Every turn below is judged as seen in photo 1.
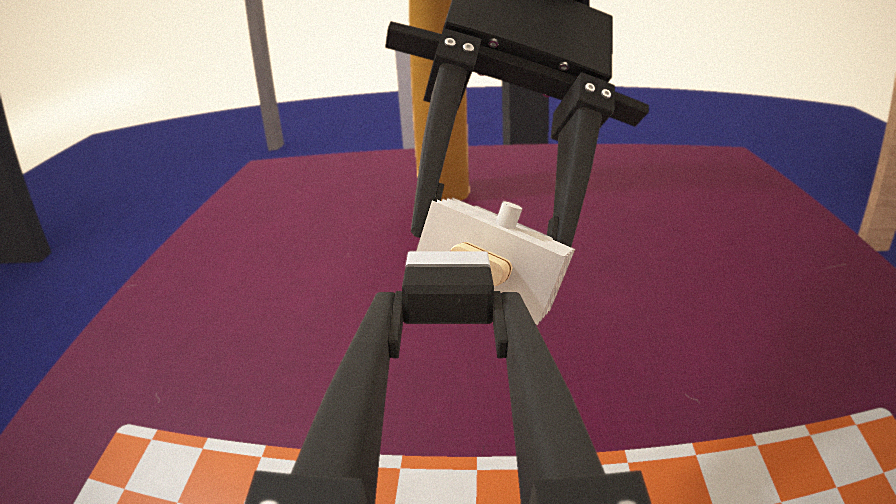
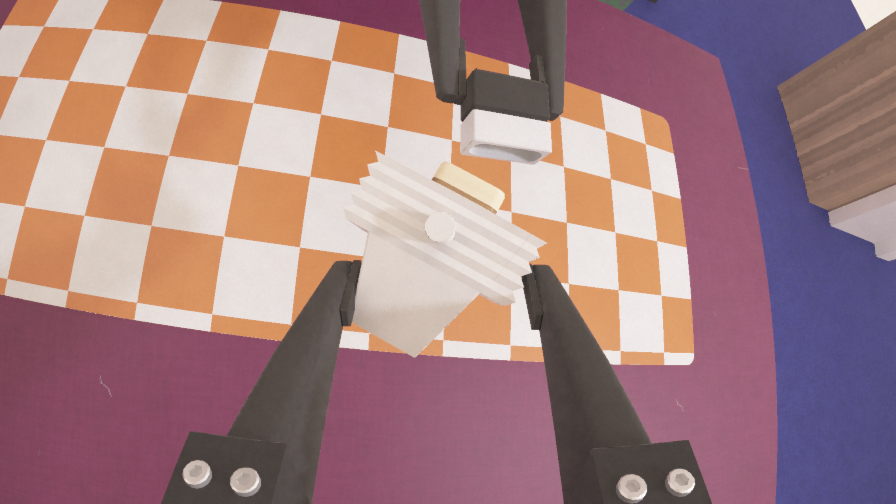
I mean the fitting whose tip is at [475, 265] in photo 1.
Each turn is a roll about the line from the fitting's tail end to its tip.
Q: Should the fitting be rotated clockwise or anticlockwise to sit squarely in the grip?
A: anticlockwise
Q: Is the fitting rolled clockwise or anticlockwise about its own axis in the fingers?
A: clockwise
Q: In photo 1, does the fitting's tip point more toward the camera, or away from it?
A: toward
